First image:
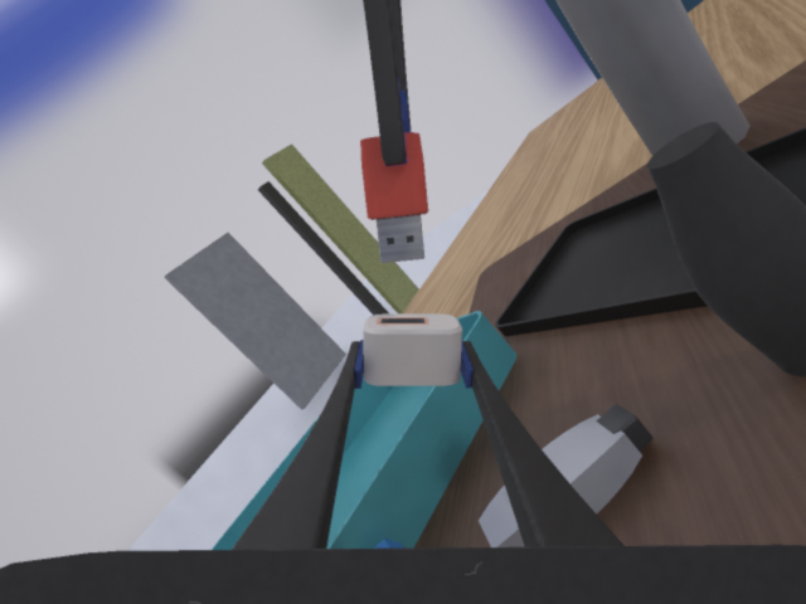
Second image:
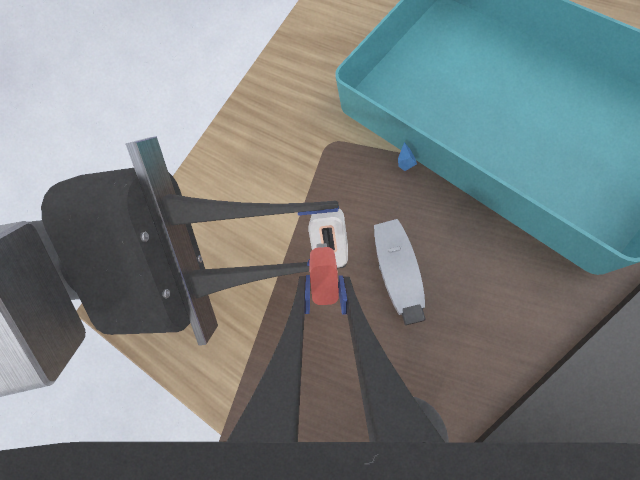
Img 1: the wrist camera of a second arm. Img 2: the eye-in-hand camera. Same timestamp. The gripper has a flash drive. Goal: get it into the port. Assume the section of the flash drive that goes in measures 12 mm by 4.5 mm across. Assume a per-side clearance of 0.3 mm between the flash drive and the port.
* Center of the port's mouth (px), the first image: [402, 321]
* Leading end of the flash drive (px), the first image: [403, 260]
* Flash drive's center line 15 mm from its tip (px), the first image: [397, 205]
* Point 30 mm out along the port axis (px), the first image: [402, 215]
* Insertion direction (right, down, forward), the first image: [0.00, 0.97, 0.25]
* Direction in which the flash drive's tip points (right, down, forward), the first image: [0.10, 0.98, 0.15]
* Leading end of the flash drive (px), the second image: [322, 255]
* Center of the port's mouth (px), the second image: [328, 239]
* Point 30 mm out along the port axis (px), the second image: [324, 268]
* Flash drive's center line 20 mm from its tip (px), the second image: [323, 272]
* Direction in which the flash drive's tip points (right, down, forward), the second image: [-0.01, -0.30, 0.95]
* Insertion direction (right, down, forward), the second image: [0.07, -0.41, 0.91]
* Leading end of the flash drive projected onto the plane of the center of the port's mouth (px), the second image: [324, 240]
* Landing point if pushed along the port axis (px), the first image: [403, 322]

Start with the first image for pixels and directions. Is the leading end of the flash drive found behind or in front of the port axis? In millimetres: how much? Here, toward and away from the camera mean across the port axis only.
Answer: 1.7 mm in front

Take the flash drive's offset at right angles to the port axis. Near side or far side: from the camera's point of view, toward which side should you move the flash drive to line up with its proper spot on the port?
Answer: Far side

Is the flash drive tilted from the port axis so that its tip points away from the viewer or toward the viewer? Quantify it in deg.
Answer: 6° toward

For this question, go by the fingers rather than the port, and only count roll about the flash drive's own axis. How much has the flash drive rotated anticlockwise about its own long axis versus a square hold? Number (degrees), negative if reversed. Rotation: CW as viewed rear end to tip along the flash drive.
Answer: 5

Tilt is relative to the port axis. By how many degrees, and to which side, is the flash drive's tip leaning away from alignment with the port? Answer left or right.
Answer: 6 degrees, right

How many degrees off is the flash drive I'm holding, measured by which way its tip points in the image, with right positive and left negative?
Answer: 6°

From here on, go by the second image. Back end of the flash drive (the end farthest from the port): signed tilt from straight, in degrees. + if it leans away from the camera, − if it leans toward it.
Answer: -7°
